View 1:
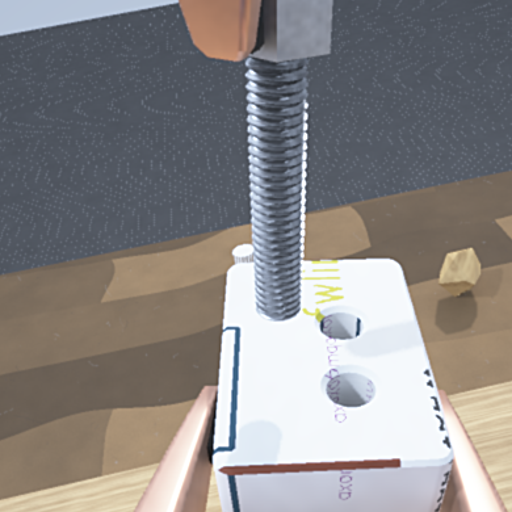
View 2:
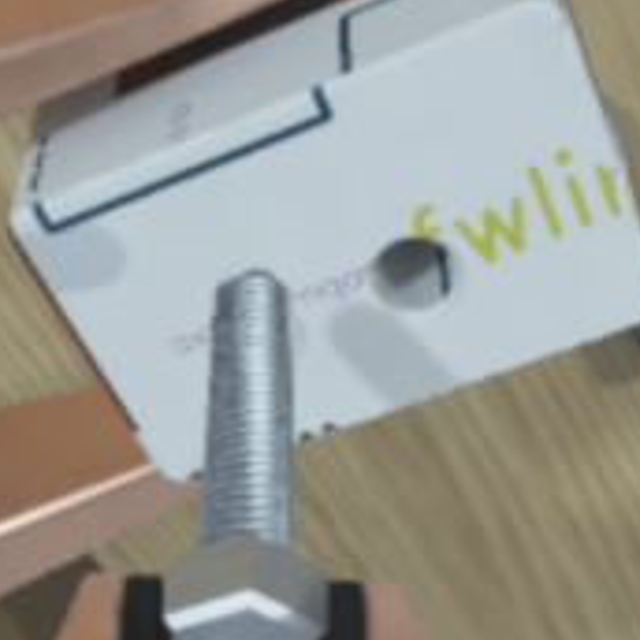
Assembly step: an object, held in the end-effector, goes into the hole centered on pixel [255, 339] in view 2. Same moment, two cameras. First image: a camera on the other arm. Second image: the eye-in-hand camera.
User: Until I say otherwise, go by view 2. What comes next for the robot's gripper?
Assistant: Tilt the object's rear end 2 degrees closer to the camera, pivoting on its tip. Move the object 10 mm farther from the camera. Then slide it straight in.
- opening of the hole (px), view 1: (351, 385)
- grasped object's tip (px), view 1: (278, 308)
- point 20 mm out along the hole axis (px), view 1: (359, 256)
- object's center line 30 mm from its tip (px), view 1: (276, 46)
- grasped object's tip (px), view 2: (254, 299)
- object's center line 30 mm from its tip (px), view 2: (244, 592)
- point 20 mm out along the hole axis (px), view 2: (250, 497)
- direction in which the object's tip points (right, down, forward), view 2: [-0.01, -0.71, 0.71]
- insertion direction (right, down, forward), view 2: [-0.01, -0.68, 0.73]
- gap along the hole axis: 10 mm
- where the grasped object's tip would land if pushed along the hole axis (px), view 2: (256, 227)
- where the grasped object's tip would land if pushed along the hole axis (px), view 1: (281, 365)

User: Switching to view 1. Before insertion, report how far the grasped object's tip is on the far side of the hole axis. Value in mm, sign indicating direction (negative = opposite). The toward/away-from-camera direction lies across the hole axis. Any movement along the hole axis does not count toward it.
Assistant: 4

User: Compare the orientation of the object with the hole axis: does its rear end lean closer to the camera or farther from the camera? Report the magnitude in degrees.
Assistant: closer, 1 degree
